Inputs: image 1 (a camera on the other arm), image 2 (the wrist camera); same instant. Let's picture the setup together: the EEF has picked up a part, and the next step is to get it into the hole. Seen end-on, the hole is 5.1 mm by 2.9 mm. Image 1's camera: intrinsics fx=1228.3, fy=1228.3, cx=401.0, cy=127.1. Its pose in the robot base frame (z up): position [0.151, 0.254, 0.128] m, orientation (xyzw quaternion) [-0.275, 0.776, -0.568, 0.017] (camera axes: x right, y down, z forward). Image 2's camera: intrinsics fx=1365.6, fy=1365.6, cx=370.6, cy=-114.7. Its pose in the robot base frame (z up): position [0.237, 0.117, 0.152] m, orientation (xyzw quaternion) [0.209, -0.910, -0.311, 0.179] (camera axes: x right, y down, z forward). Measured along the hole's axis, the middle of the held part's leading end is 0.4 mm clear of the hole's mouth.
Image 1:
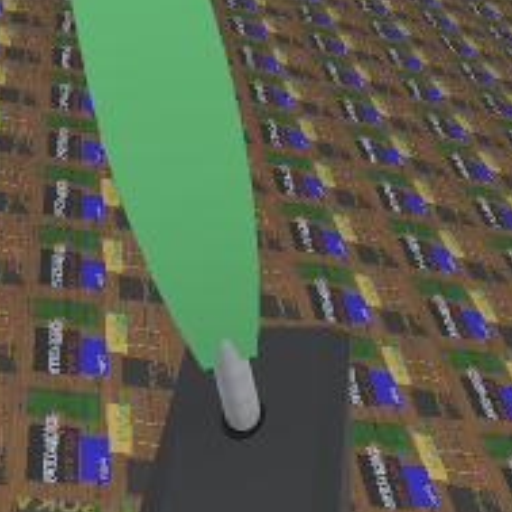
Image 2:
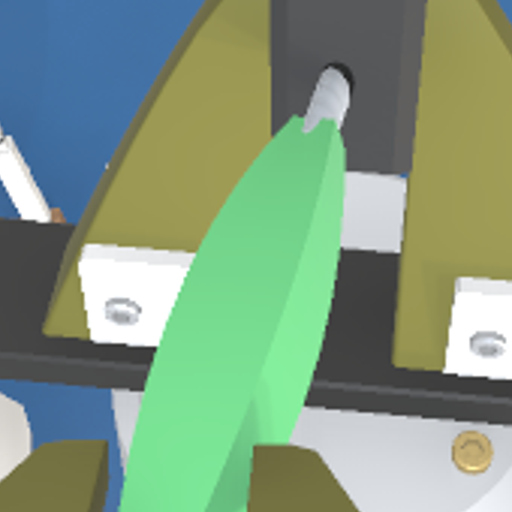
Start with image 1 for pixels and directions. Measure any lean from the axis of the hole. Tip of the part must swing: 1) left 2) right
1
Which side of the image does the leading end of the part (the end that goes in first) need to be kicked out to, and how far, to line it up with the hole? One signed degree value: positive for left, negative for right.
10°
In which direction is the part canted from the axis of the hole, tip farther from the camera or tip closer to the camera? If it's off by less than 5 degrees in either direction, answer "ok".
ok
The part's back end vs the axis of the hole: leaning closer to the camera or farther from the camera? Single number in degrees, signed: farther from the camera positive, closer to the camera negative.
2
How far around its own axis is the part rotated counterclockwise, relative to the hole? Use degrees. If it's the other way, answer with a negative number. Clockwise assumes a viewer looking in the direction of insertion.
14
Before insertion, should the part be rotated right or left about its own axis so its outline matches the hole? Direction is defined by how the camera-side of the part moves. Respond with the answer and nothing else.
Left
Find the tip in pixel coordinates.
x=242, y=412
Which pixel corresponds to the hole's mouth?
x=243, y=416
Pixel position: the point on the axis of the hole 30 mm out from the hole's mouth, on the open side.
x=226, y=11
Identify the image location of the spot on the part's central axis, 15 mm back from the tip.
x=196, y=224
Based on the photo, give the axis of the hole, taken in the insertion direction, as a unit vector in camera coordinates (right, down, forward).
[-0.02, 0.92, 0.39]
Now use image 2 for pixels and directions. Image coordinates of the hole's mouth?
x=336, y=82
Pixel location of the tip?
x=335, y=86
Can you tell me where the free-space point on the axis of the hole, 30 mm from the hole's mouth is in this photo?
x=295, y=415
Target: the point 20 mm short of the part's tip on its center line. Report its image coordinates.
x=264, y=283
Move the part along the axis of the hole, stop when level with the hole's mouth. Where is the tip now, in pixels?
x=336, y=83
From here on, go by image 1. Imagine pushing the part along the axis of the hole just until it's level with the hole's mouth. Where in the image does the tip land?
x=242, y=416
